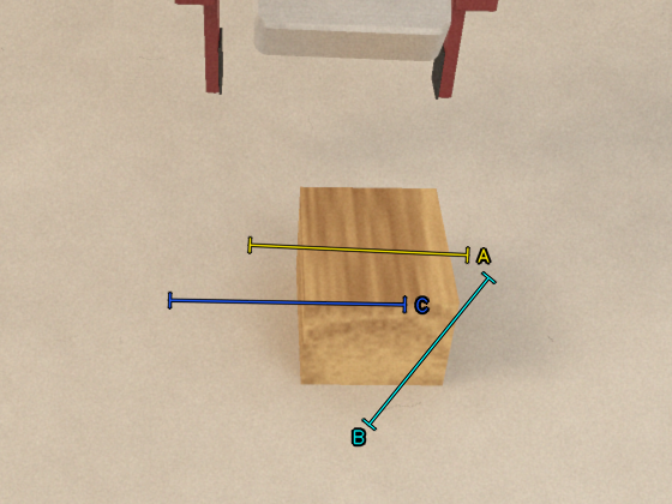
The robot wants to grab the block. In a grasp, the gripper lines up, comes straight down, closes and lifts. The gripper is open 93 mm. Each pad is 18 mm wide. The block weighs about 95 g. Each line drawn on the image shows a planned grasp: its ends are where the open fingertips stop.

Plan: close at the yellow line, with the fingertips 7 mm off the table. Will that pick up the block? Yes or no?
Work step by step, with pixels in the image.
Open fingertips: [249, 245] and [467, 255]
Way in: clear.
The fingers overlap it by 36 mm from their tips.
Width at the pads: 54 mm
Once gripped, the pads press on it head-on.
Weight: about 95 g
Center of mass: [370, 284], 33 mm horizontally from the middle of where it's gripped
The pads can hold that.
Answer: Yes
